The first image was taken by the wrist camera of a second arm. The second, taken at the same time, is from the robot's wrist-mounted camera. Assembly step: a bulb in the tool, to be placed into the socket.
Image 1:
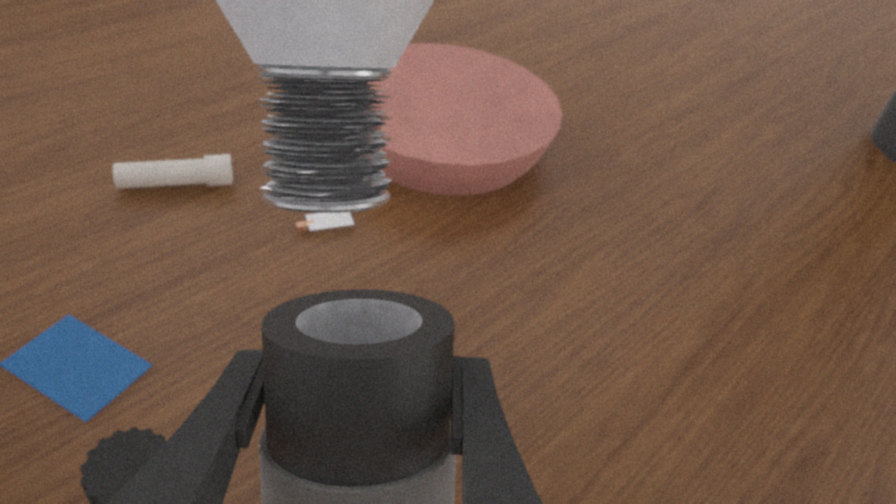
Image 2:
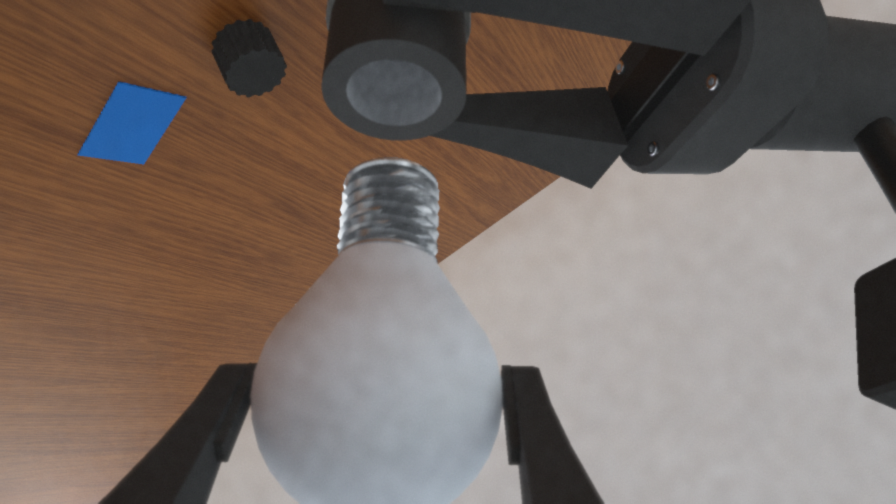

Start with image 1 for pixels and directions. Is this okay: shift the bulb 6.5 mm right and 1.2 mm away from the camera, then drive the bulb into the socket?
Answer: Yes. It's already straight, so go ahead.
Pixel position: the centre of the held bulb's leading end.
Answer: x=327, y=200
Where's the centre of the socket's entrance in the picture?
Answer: x=359, y=319
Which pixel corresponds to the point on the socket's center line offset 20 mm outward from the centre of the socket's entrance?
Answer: x=359, y=228
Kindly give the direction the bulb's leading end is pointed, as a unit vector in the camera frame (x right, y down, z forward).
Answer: [-0.03, 0.96, 0.27]
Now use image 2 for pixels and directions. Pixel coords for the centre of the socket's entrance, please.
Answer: x=394, y=94
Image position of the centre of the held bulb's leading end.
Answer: x=391, y=184
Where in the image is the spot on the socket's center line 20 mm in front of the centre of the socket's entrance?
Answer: x=390, y=151
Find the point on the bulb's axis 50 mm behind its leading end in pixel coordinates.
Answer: x=381, y=358
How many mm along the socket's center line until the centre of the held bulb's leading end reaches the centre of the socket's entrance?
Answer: 26.0 mm
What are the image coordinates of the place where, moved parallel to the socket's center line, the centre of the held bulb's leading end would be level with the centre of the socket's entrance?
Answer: x=396, y=110
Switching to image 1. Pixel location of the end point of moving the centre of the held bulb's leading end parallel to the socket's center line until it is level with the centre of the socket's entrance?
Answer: x=328, y=322
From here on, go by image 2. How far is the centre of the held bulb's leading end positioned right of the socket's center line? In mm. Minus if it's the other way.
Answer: 0.9
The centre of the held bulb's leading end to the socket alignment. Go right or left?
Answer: Left
